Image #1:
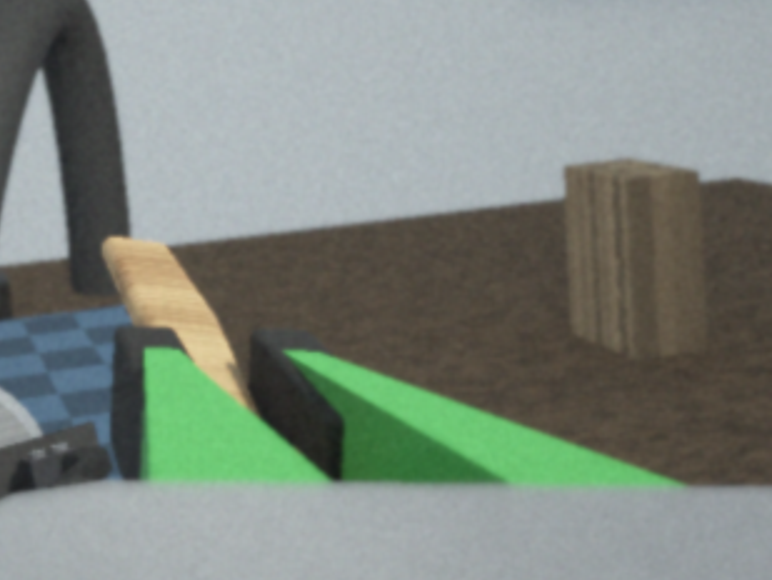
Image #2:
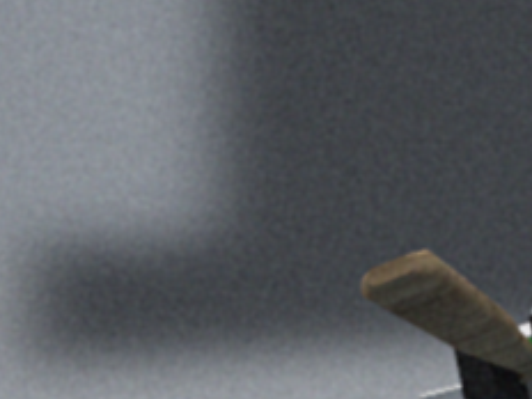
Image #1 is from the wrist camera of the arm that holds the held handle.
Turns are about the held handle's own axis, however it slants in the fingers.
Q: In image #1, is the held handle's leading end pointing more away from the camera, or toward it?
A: Away
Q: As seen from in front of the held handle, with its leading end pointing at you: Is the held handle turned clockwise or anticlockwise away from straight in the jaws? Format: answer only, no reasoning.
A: Anticlockwise
